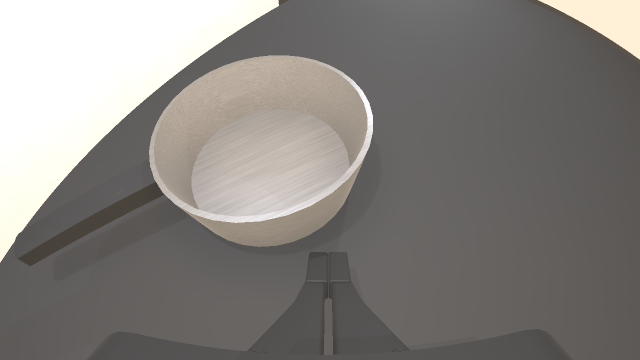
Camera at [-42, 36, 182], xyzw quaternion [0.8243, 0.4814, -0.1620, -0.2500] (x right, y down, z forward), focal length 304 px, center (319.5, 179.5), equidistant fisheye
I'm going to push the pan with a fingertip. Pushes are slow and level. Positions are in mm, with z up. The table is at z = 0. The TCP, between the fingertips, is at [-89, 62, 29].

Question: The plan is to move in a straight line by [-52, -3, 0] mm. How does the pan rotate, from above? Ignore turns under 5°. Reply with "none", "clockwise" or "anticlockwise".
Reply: none

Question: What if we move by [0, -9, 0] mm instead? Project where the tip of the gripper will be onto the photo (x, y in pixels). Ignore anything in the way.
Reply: [312, 268]

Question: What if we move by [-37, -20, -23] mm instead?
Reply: [271, 237]
